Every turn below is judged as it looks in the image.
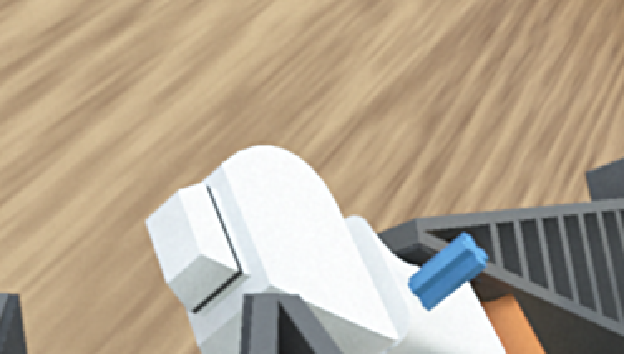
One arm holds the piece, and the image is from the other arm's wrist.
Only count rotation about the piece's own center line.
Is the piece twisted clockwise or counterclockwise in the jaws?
Counterclockwise
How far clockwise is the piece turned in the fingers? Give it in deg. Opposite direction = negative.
-19
